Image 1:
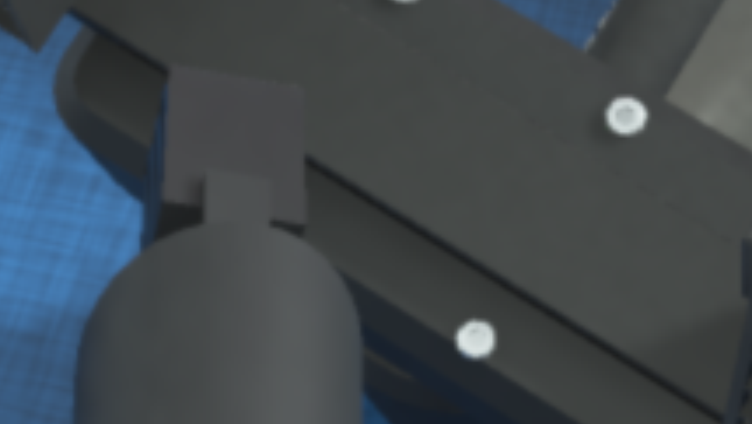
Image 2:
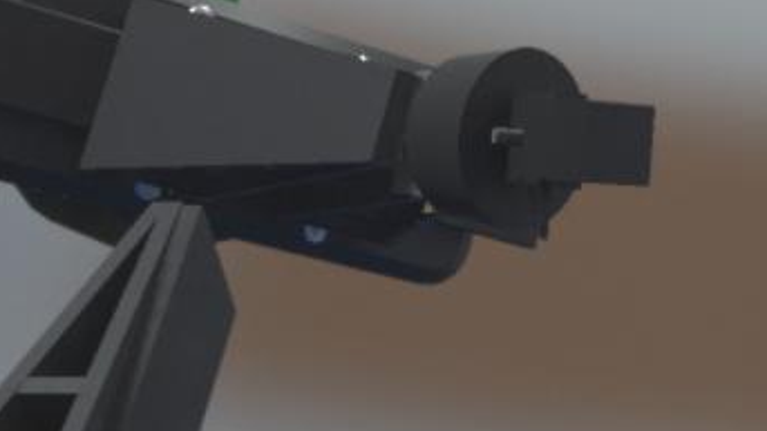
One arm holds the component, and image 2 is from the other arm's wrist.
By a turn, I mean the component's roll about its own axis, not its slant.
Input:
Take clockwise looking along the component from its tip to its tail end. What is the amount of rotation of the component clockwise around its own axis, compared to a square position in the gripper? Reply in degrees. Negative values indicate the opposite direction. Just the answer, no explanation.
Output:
-11

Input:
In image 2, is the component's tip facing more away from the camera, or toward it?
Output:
Toward

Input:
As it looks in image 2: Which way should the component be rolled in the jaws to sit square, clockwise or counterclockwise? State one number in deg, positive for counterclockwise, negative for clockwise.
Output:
-11
